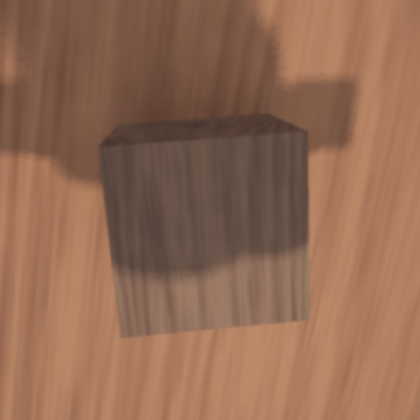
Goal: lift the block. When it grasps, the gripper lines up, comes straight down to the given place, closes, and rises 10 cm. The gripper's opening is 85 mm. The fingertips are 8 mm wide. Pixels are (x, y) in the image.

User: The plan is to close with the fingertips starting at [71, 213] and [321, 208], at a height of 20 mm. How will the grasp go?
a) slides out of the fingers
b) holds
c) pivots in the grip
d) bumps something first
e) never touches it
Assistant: b
